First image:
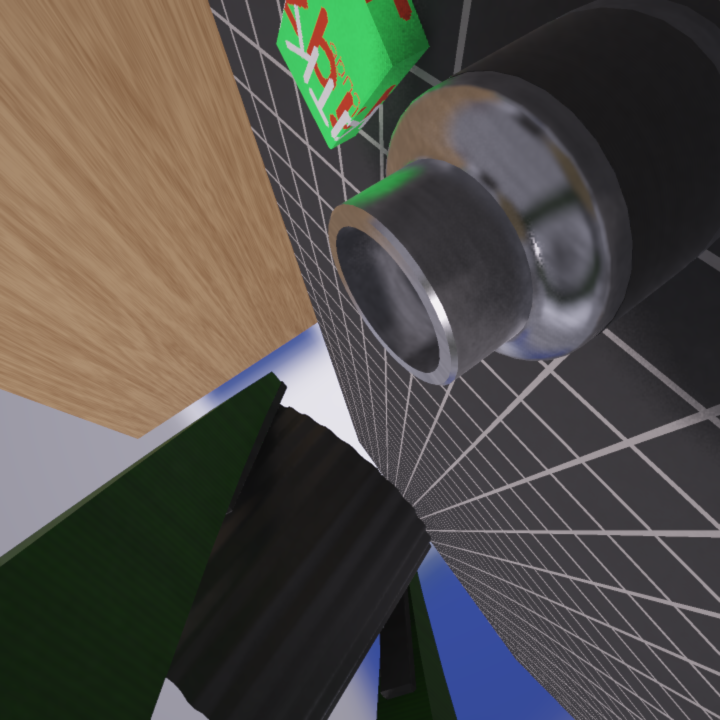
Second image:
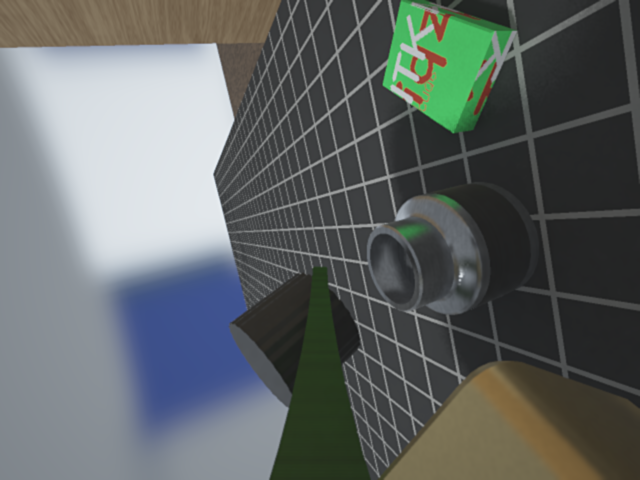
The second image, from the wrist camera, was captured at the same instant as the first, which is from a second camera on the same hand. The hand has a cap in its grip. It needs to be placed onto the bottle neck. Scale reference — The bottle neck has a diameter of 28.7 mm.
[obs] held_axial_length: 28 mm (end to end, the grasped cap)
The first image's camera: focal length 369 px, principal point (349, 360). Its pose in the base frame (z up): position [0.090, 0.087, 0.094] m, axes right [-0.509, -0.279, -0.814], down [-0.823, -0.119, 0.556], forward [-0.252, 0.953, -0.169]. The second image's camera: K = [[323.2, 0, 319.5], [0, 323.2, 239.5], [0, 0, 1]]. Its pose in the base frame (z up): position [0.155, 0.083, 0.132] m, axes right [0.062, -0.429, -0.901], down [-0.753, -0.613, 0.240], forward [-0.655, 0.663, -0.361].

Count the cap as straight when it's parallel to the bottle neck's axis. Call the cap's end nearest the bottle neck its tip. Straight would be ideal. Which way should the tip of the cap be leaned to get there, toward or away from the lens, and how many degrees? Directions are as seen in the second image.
Toward the lens, 7°
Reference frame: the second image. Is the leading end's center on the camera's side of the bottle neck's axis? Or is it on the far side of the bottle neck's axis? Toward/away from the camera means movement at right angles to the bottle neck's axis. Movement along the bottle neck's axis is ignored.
Far side
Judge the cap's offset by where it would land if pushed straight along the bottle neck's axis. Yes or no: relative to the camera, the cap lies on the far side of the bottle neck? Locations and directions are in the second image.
Yes
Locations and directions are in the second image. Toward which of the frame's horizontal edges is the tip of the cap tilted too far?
Toward the top edge
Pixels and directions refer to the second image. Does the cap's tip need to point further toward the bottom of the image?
Yes
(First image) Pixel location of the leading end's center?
(341, 478)
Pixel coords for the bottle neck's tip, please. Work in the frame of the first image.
(383, 304)
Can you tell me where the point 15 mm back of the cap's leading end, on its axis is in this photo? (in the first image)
(276, 557)
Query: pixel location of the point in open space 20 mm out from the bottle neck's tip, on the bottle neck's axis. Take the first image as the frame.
(263, 384)
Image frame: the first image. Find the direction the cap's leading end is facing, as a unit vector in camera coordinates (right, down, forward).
[0.62, -0.64, 0.45]
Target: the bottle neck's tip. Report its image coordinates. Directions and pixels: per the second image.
(390, 268)
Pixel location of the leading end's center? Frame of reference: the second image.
(323, 312)
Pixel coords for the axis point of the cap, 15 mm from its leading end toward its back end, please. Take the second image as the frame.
(292, 339)
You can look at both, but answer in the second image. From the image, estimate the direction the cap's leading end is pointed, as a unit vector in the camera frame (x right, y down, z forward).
[0.71, -0.50, 0.50]
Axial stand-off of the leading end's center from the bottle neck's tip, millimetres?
19 mm
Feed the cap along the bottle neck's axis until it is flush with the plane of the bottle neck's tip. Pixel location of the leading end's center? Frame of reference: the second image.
(368, 296)
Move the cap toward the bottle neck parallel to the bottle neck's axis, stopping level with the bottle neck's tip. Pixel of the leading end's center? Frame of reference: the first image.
(429, 412)
